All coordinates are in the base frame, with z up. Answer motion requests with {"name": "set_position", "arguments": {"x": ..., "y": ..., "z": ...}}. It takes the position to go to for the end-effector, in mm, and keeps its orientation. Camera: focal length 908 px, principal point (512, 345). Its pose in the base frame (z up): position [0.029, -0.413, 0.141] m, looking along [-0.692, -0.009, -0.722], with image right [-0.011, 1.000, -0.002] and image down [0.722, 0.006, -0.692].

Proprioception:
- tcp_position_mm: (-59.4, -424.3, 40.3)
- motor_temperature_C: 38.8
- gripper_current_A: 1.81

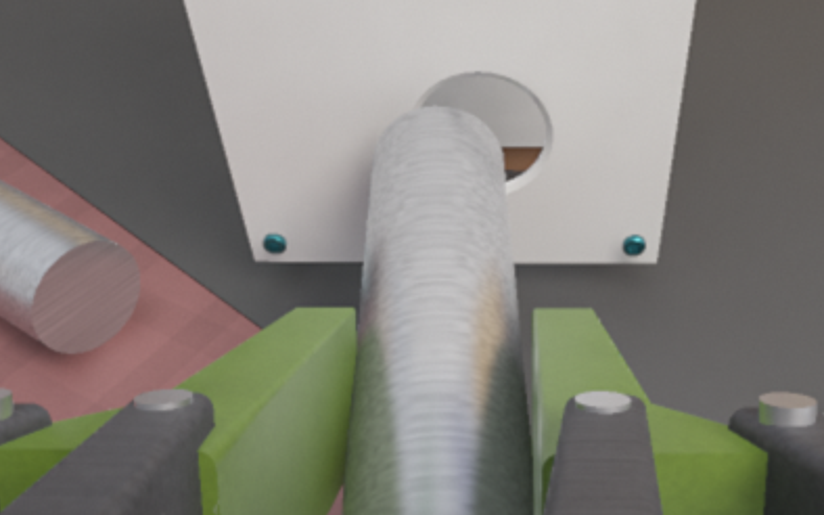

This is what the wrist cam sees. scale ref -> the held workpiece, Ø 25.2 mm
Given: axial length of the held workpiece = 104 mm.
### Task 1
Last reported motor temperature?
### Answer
38.8 C
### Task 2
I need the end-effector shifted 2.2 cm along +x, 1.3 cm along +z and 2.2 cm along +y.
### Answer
{"name": "set_position", "arguments": {"x": -37.4, "y": -402.3, "z": 53.3}}
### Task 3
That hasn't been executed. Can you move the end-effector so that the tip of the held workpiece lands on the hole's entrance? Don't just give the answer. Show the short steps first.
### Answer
Now at (-59.4, -424.3, 40.3)
Move by (-5.7, 8.0, 2.4)
x: -59.4 - 5.7 = -65.1
y: -424.3 + 8.0 = -416.3
z: 40.3 + 2.4 = 42.7
Answer: {"name": "set_position", "arguments": {"x": -65.1, "y": -416.3, "z": 42.7}}
